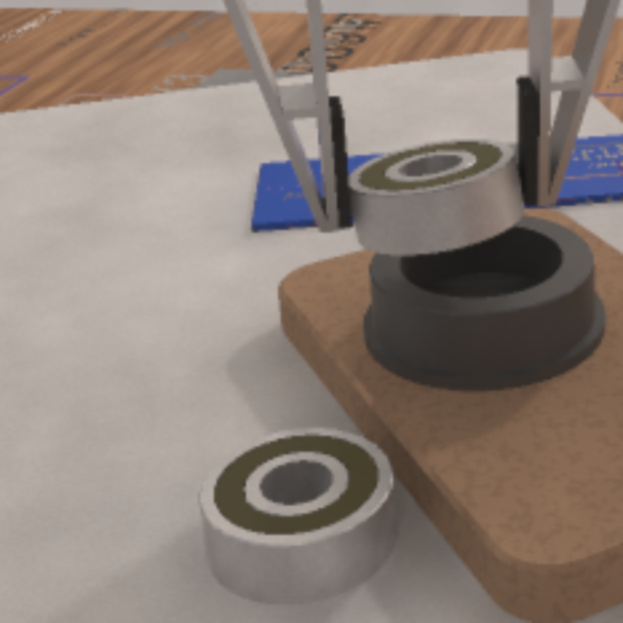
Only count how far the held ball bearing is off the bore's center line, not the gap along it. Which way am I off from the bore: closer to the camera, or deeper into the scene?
Closer to the camera.
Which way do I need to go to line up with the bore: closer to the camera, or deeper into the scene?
Deeper into the scene.
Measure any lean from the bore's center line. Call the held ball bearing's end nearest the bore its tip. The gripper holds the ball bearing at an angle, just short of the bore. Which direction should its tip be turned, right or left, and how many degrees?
Left, 7 degrees
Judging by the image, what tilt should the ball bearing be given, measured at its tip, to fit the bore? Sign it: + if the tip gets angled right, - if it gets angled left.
-7°
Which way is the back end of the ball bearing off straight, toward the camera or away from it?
Away from the camera, by 6°.
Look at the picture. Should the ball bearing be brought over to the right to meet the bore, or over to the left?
right
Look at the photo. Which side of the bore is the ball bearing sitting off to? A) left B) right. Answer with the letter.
A
